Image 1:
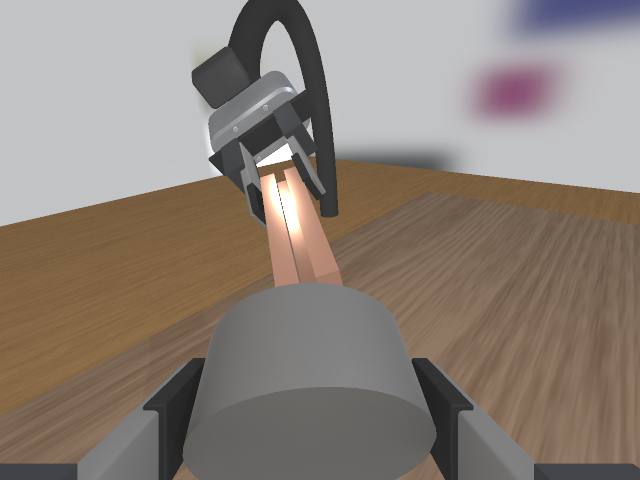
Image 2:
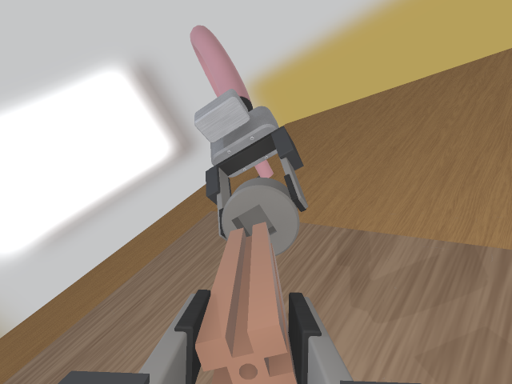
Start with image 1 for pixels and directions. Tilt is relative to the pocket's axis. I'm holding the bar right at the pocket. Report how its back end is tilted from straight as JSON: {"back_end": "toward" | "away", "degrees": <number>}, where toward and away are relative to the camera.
{"back_end": "toward", "degrees": 2.5}
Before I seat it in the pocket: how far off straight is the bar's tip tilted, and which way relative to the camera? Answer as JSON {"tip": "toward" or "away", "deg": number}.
{"tip": "away", "deg": 2.5}
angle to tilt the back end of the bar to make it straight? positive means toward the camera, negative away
-2.5°
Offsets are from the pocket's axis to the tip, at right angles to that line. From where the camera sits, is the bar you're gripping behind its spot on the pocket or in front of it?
Behind
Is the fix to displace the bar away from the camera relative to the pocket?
No
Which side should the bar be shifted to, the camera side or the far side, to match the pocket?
The camera side, 4 mm.
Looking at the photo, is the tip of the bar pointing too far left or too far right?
It's pointing too far right.
